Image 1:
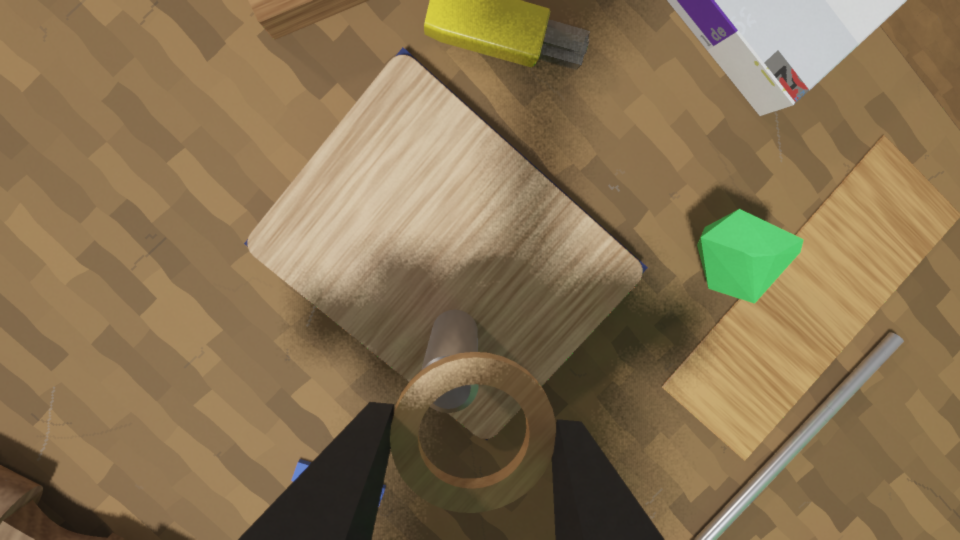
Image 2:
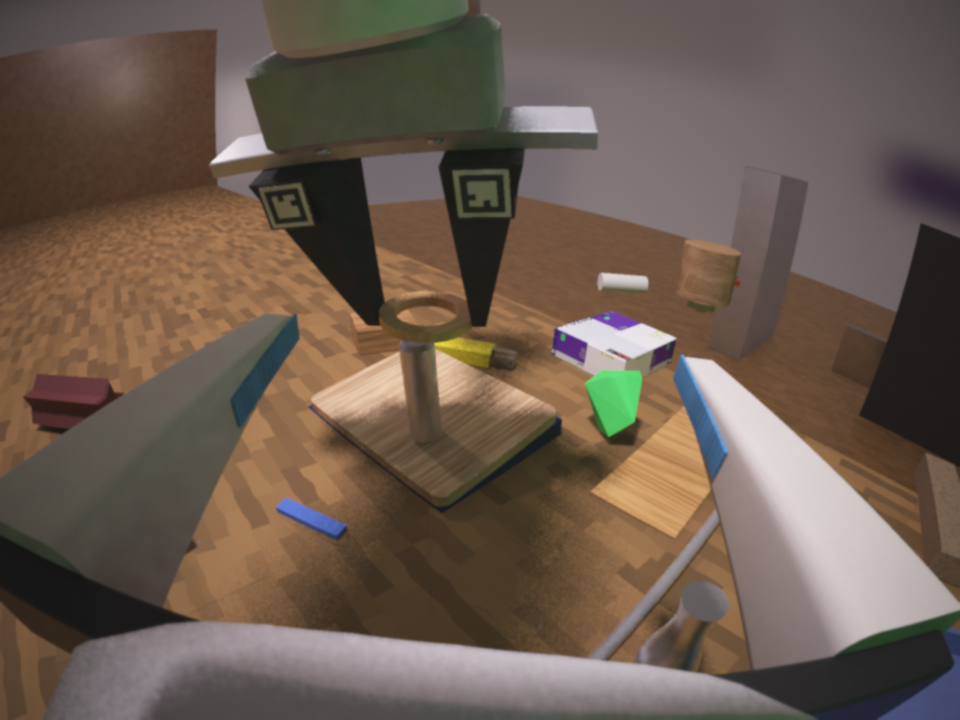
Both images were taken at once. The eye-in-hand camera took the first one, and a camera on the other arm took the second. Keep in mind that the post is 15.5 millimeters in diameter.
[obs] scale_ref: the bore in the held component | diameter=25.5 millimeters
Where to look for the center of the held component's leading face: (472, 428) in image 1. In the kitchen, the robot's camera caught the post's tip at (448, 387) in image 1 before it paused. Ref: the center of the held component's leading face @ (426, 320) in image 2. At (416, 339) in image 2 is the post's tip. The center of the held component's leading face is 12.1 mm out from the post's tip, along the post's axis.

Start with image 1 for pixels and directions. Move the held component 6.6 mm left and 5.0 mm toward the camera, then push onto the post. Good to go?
No. Swing the held component's tail end 5° left, pivoting on its leading end. Then make that move, and push it straight on.
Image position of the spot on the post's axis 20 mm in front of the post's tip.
(444, 421)
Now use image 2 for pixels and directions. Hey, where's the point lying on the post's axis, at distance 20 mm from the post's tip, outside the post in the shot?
(411, 296)
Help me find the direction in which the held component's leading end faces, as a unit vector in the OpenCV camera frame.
[-0.06, 0.84, 0.54]
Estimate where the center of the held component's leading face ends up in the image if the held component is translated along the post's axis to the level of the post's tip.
(429, 346)
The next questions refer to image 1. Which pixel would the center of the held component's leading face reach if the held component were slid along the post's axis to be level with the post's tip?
(472, 407)
